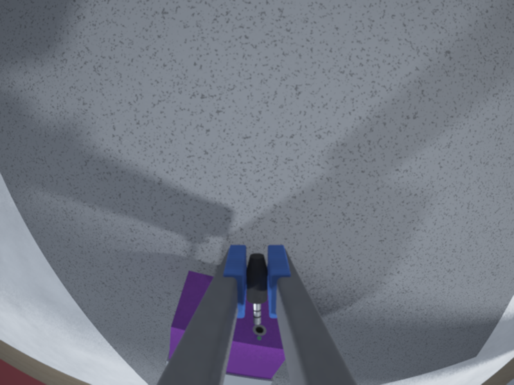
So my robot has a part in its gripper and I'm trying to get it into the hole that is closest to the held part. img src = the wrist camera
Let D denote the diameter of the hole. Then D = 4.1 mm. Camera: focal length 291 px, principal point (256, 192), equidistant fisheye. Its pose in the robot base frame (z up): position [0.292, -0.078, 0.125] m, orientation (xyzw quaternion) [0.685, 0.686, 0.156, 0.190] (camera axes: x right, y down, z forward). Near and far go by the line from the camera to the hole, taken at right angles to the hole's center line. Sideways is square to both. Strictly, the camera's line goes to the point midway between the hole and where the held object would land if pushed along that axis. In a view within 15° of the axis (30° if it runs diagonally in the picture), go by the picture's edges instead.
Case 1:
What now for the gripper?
Swing the part's rear end 19 degrees right and 12 degrees towards the camera, pivoting on its tip. Shift the part 2.4 mm right and 1.4 mm away from the camera. Then guide it straight in.
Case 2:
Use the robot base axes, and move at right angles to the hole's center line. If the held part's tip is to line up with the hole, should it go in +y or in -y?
+y
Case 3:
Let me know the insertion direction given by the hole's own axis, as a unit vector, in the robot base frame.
[0.97, -0.26, 0.00]
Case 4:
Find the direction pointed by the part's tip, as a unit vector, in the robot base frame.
[0.96, 0.00, 0.29]
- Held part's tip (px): (257, 323)
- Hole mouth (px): (259, 330)
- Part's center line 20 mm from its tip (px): (257, 287)
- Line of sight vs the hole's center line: 37 degrees
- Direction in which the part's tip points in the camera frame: [0.00, 0.98, 0.20]
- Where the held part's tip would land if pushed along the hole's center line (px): (253, 330)
